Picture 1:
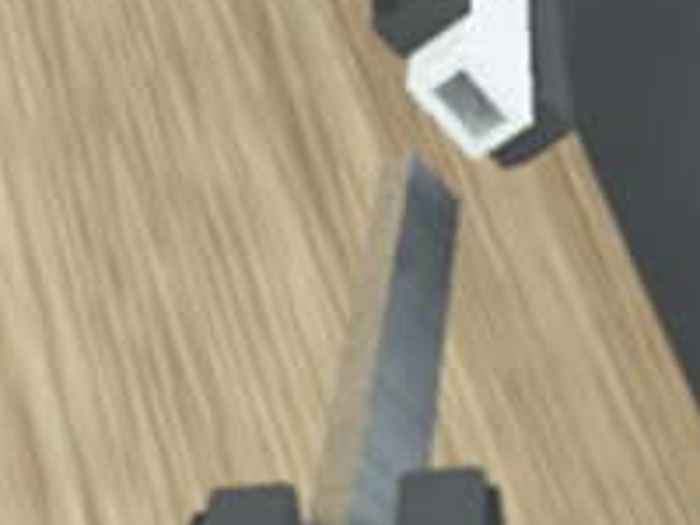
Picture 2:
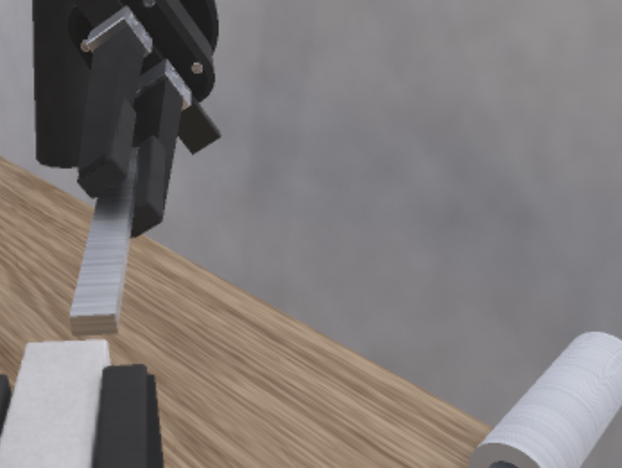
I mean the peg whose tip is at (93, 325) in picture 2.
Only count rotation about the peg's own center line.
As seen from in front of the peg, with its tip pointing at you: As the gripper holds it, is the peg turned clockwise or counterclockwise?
clockwise
